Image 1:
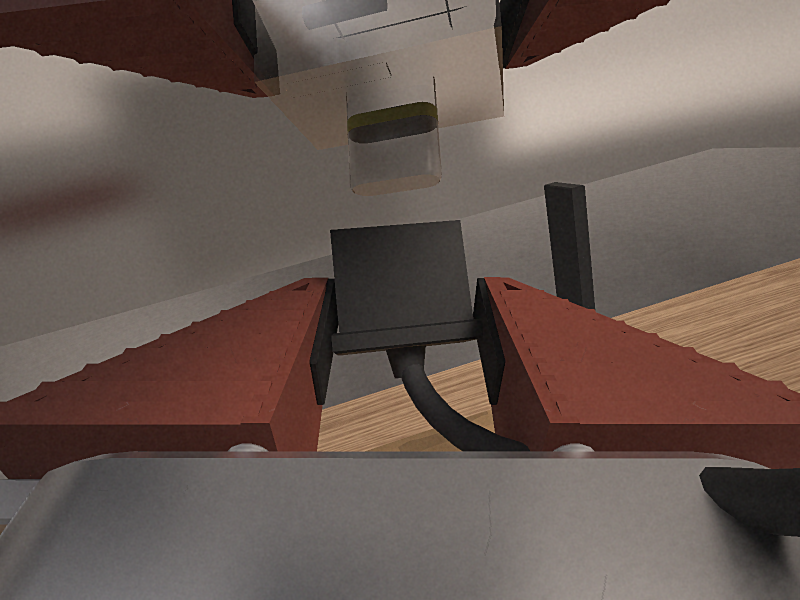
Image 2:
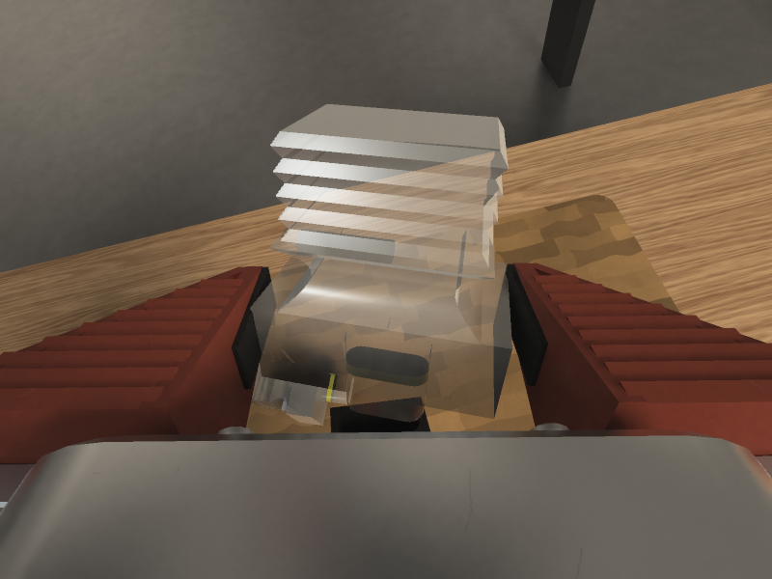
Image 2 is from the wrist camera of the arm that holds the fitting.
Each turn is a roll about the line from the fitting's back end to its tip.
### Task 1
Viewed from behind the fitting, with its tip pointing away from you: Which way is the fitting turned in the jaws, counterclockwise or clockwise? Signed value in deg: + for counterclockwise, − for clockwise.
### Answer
-12
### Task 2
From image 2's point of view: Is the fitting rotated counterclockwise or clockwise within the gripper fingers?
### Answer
Clockwise
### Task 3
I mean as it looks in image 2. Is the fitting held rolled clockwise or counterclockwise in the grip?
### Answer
Clockwise
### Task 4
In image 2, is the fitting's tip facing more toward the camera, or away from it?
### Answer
Away
